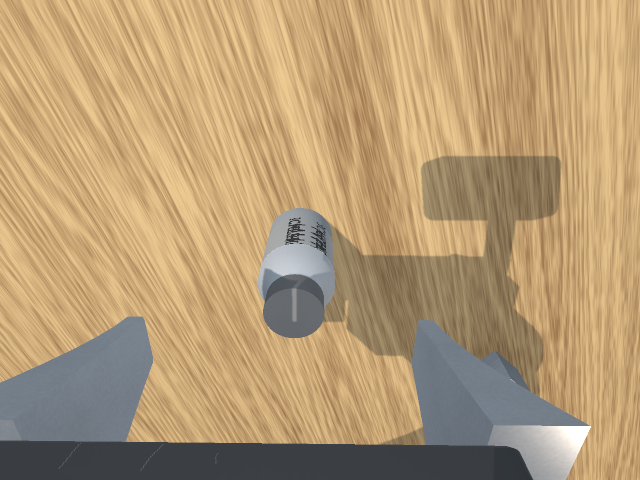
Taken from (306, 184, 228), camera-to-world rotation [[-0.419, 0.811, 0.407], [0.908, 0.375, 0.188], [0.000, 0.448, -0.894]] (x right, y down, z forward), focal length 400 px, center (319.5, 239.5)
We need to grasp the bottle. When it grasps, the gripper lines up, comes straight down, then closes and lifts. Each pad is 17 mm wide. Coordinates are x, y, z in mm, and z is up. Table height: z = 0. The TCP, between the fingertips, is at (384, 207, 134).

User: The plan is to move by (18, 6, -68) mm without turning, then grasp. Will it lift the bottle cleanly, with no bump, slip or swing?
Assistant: Yes

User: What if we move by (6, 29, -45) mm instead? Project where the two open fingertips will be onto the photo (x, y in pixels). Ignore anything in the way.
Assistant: (253, 298) and (443, 301)

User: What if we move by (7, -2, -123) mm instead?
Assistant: (224, 204) and (361, 206)

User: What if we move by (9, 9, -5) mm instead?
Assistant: (175, 356) and (421, 359)

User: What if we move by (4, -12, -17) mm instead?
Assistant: (129, 301) and (366, 304)

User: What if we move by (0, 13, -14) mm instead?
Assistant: (202, 322) and (438, 325)

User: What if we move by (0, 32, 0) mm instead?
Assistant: (248, 371) and (501, 374)

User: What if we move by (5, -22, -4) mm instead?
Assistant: (79, 317) and (342, 321)

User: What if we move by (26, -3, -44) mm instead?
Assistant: (165, 310) and (354, 313)
